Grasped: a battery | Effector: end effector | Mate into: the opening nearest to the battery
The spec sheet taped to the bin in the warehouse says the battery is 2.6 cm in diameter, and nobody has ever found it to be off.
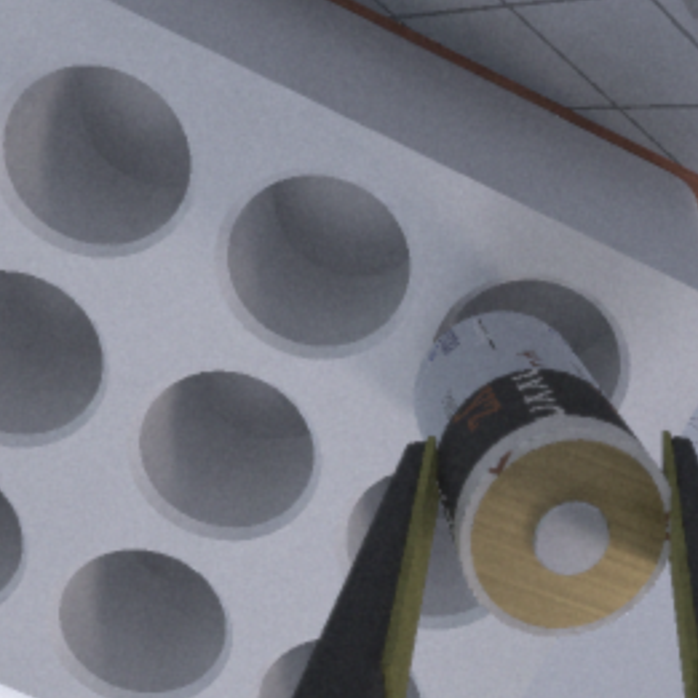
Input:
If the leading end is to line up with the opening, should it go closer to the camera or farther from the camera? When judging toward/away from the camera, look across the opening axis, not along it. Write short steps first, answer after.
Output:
Leading end at (497, 392), opening at (530, 367)
Gap along the axis ≈ 3.9 mm
Pushed straight in, it lands at (499, 381)
Its miss has a component of 17.8 px farther from the camera
Scale that way ≈ 5.85 px/mm
Offset = 17.8 / 5.85 = 3.0 mm
Answer: closer
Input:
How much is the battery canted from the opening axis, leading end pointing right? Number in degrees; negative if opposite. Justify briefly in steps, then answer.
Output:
Leading end at (497, 392)
50 mm back along its center line: (570, 535)
If it were straight, that would be at (465, 585)
The difference has a component of 96.4 px right
At about 8.58 px/mm, that's 96.4 / 8.58 = 11.2 mm
Its back end leans asin(11.2 / 50) = 13° that way, so its leading end points left
Answer: -13
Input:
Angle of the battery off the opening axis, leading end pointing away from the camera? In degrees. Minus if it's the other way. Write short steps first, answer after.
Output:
Leading end at (497, 392)
50 mm back along its center line: (570, 535)
If it were straight, that would be at (465, 585)
The difference has a component of 54.6 px closer to the camera
At about 7.48 px/mm, that's 54.6 / 7.48 = 7.3 mm
Its back end leans asin(7.3 / 50) = 8° that way, so its leading end points farther from the camera
Answer: 8
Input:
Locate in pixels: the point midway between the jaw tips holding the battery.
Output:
(549, 464)
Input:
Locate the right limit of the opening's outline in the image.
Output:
(619, 379)
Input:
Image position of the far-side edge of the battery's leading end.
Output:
(489, 472)
